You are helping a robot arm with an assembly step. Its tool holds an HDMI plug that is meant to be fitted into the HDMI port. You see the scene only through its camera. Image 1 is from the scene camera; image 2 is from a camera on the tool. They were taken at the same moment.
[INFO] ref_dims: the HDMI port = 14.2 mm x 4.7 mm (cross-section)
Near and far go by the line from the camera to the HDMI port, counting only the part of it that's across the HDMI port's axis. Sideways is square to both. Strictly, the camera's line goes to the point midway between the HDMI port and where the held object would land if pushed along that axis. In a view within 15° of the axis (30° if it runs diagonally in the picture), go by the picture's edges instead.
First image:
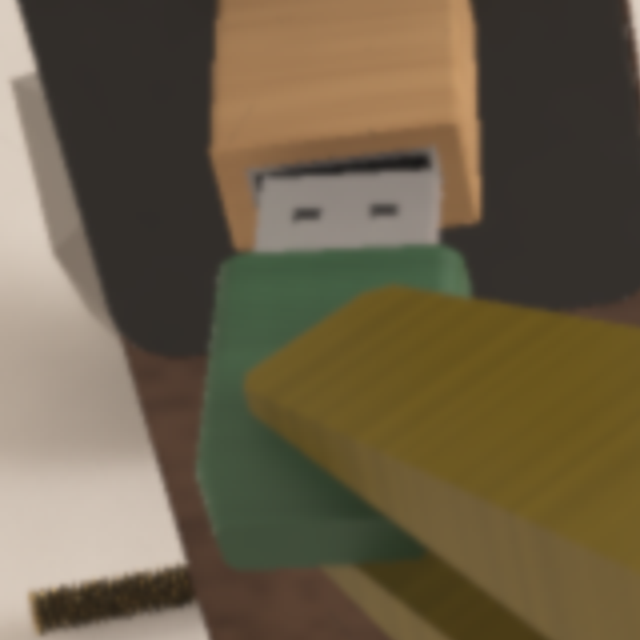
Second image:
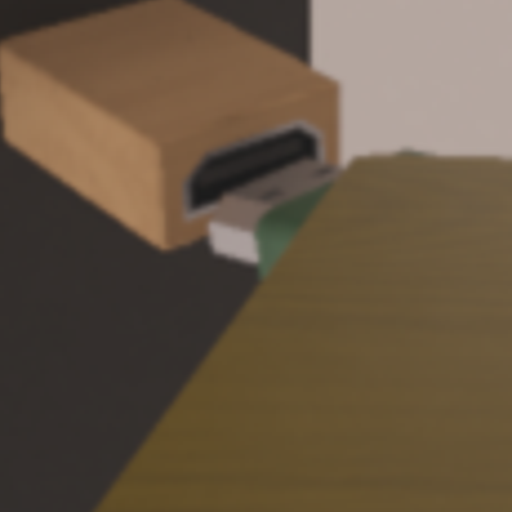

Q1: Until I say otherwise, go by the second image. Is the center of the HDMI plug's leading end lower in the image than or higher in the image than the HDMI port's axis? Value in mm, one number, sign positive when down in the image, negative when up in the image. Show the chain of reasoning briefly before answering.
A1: Tip at (268, 199), HDMI port at (255, 165)
Gap along the axis ≈ 3.2 mm
Pushed straight in, it lands at (247, 186)
Its miss has a component of 22.1 px down in the image
Scale that way ≈ 11.18 px/mm
Offset = 22.1 / 11.18 = 2.0 mm
=> 2.0

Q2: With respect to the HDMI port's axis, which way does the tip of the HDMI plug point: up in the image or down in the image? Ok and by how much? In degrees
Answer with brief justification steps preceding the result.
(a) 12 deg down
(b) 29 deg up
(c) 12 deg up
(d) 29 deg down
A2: Tip at (268, 199)
10 mm back along its center line: (346, 218)
If it were straight, that would be at (338, 242)
The difference has a component of 25.0 px up in the image
At about 11.86 px/mm, that's 25.0 / 11.86 = 2.1 mm
Its rear end leans asin(2.1 / 10) = 12° that way, so its tip points down in the image
=> a
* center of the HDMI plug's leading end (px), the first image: (354, 191)
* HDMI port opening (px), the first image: (347, 187)
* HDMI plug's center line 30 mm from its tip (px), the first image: (326, 483)
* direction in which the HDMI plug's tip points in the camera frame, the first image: [-0.03, -0.83, 0.56]
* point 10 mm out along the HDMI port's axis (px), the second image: (323, 206)
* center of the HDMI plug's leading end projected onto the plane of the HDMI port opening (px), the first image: (354, 167)

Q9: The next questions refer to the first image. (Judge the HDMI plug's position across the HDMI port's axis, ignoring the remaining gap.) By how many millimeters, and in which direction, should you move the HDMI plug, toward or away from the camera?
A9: 2.0 mm away from the camera
